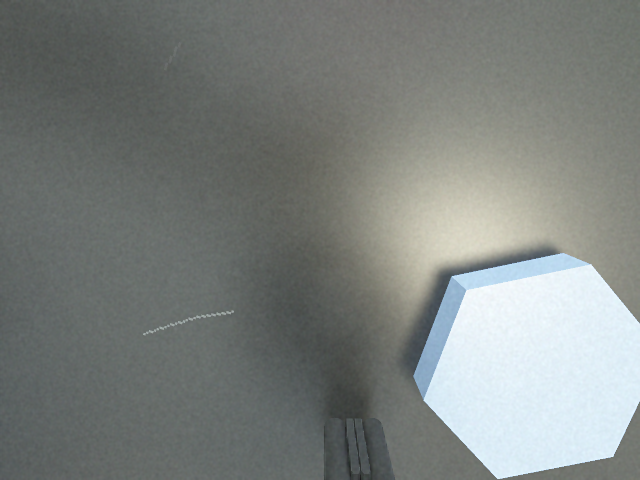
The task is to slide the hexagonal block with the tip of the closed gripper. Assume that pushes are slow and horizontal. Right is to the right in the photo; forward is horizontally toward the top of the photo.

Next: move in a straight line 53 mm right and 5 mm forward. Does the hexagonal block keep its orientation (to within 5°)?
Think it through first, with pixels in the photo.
The push goes from [352, 447] to [559, 429].
In the photo, it goes mostly right.
The center of mass is at [530, 364]. Projected to the push's height, it's at [534, 368].
The push's line passes below the center of mass.
Pushing right, below the center of mass, turns it counterclockwise.
Answer: No
